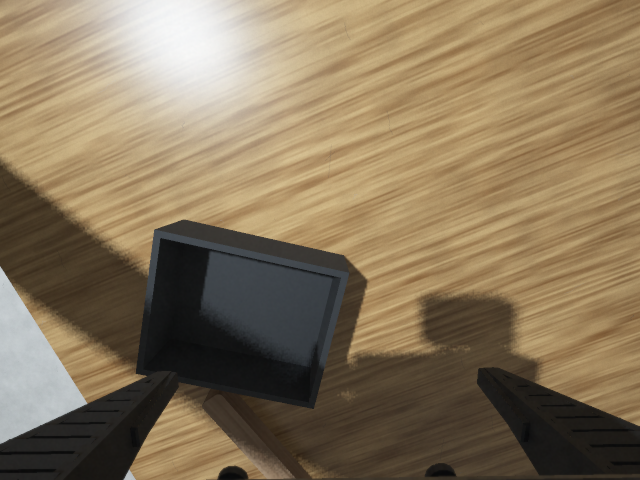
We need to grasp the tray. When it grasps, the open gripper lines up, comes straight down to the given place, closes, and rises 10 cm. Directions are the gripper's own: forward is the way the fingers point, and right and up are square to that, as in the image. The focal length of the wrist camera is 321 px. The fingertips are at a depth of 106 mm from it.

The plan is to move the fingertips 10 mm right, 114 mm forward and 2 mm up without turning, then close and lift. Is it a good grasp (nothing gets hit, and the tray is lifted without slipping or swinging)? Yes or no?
Yes
